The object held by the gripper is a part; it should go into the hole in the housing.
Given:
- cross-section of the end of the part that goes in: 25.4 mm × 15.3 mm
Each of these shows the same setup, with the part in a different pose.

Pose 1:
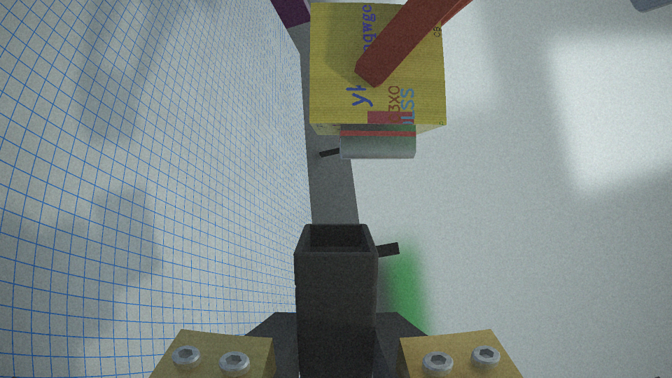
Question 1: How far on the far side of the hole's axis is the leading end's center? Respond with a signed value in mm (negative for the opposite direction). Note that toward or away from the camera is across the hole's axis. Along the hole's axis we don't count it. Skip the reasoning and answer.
-4.8
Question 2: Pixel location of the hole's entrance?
[335, 236]

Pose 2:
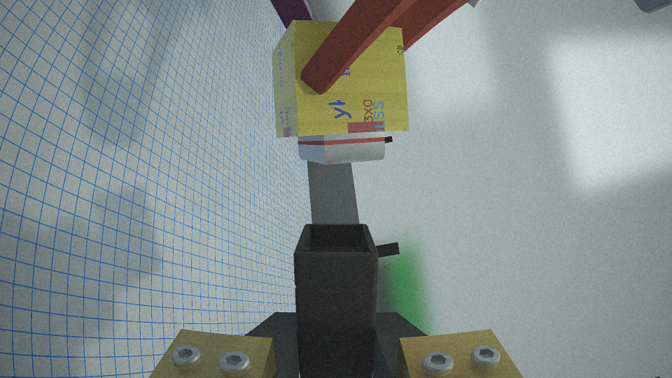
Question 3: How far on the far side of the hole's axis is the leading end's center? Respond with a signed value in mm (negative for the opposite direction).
5.2
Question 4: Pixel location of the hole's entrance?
[335, 236]

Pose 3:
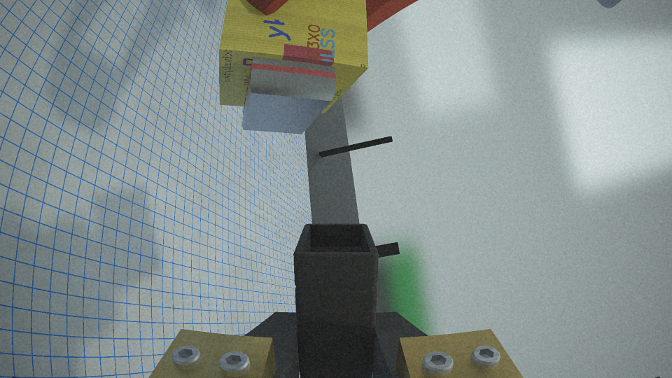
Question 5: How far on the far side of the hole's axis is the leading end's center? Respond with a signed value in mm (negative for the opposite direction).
-13.7
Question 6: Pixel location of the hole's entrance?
[335, 236]

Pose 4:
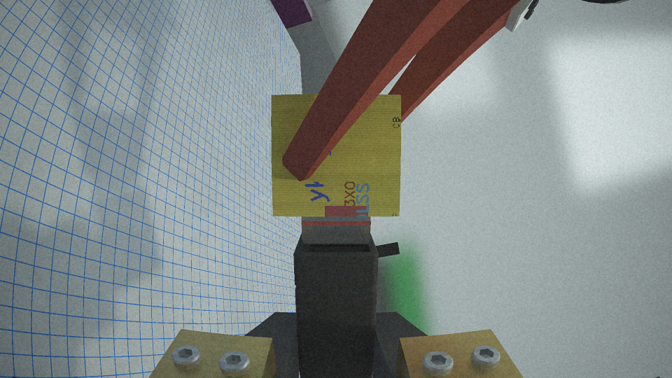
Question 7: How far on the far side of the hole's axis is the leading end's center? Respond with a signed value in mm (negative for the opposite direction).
0.0
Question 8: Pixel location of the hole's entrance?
[335, 236]

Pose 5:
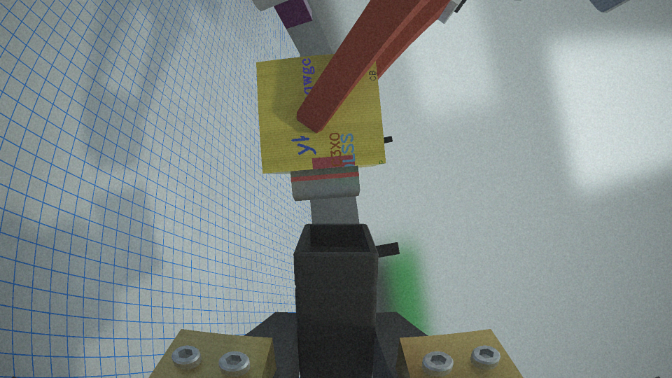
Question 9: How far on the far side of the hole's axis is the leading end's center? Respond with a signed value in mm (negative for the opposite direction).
2.2
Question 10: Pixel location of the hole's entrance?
[335, 236]

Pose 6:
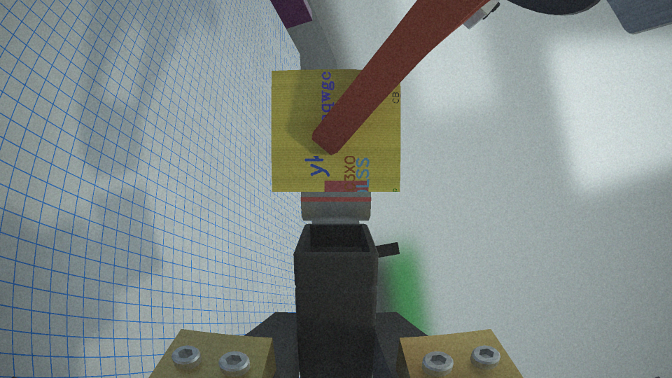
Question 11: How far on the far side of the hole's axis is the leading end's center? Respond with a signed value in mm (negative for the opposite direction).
0.0
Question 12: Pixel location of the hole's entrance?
[335, 236]

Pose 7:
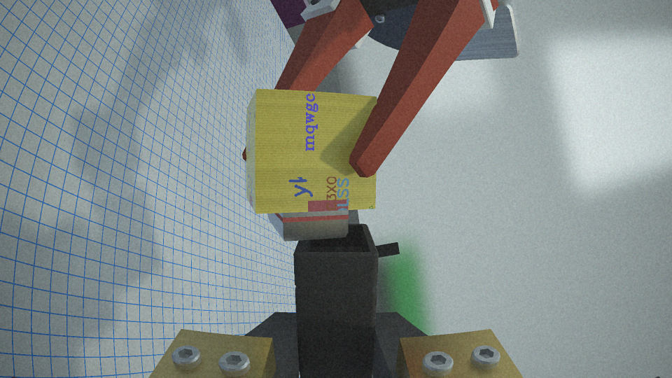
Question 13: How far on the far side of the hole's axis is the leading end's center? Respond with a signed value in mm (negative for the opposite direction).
0.6
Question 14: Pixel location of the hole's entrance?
[335, 236]

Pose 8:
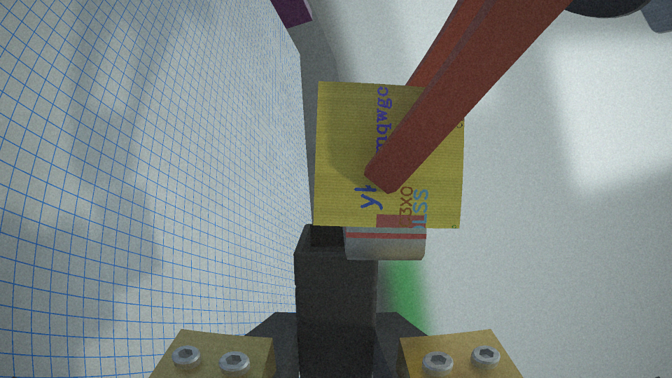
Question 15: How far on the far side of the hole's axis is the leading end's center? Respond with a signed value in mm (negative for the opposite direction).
-11.4
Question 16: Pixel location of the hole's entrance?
[335, 236]
